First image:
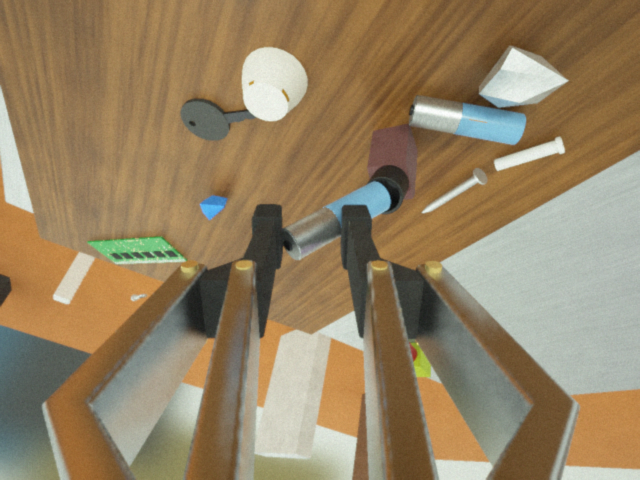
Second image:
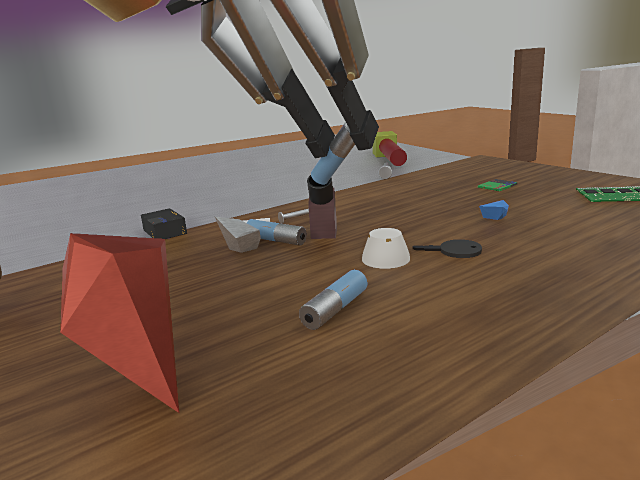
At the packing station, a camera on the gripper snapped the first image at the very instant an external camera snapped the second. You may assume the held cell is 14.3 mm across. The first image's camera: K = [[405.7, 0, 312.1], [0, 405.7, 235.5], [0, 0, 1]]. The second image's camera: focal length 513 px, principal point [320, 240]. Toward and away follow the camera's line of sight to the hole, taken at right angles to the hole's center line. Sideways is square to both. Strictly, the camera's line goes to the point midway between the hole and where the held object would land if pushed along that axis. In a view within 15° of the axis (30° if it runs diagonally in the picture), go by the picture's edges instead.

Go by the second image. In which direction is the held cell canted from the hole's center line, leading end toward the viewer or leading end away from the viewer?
away

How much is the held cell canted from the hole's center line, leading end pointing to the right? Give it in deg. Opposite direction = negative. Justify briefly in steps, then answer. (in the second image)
Leading end at [319, 177]
30 mm back along its center line: [339, 149]
If it were straight, that would be at [315, 144]
The difference has a component of 23.4 px to the right
At about 1.44 px/mm, that's 23.4 / 1.44 = 16.2 mm
Its back end leans asin(16.2 / 30) = 33° that way, so its leading end points to the left
Answer: -33

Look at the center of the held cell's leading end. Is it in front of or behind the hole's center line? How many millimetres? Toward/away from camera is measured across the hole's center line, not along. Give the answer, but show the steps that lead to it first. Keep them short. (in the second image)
The second image: leading end at [319, 177], hole at [319, 179]
The first image: leading end at [379, 196], hole at [382, 196]
Let g be the gap along the axis, d the offset away from the second image's camera, and s the offset to the right in the second image
s ≈ 0.0 mm
In the second image it looks 1.7 mm out along the axis: 0.76 g + 0.65 d = 1.7
In the first image it looks -1.4 mm across the axis (right is positive): 0.72 d - 0.7 s = -1.4
Solving: g = 3.9 mm, d = -1.9 mm
Answer: in front, 1.9 mm

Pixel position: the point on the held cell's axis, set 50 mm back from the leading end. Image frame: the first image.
[289, 244]

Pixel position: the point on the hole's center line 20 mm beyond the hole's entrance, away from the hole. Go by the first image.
[372, 214]

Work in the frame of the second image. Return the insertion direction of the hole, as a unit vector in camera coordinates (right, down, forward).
[0.09, 0.67, 0.74]

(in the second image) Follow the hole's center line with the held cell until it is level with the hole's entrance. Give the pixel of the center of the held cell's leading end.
[319, 181]

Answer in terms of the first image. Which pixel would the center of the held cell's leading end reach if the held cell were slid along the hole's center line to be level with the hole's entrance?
[381, 192]

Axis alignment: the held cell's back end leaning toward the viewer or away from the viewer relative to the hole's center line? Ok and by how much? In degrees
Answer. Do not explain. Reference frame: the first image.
away, 22°

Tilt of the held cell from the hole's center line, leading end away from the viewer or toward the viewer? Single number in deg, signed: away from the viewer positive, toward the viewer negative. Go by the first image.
-22
